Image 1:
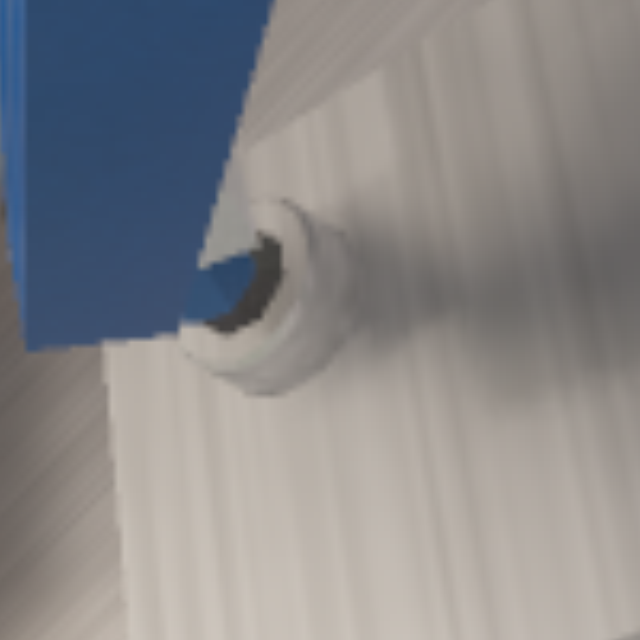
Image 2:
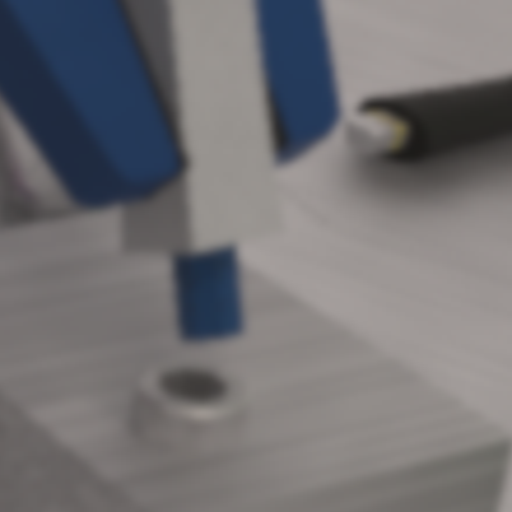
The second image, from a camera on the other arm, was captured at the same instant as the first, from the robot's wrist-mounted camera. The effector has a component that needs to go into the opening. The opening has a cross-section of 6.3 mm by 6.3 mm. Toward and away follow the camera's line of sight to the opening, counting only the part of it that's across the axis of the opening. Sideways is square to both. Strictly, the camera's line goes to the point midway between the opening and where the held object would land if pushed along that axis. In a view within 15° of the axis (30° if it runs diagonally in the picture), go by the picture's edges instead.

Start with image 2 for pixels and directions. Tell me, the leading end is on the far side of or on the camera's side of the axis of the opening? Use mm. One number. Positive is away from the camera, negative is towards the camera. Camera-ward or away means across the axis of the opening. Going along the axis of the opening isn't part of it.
1.8
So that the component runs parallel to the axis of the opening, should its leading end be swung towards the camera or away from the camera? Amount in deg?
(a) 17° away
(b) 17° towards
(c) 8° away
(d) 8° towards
a
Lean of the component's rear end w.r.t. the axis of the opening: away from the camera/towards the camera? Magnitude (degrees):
17° away
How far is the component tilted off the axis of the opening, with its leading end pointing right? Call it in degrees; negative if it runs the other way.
14
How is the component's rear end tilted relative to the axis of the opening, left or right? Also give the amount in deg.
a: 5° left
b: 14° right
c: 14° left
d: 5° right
c
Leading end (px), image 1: [203, 278]
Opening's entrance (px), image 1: [238, 281]
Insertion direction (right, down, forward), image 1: [0.69, 0.28, 0.66]
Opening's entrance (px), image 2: [192, 384]
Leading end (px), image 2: [212, 336]
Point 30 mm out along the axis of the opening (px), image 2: [237, 64]
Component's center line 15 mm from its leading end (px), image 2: [195, 169]
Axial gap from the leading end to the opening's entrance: 4.2 mm
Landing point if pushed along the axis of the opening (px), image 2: [206, 377]
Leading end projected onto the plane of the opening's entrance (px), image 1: [251, 305]
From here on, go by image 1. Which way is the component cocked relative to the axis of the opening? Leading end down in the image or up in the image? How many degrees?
16° down
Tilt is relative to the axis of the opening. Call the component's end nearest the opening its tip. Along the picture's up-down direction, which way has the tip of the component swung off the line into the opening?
Downward
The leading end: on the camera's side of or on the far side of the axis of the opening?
Camera's side
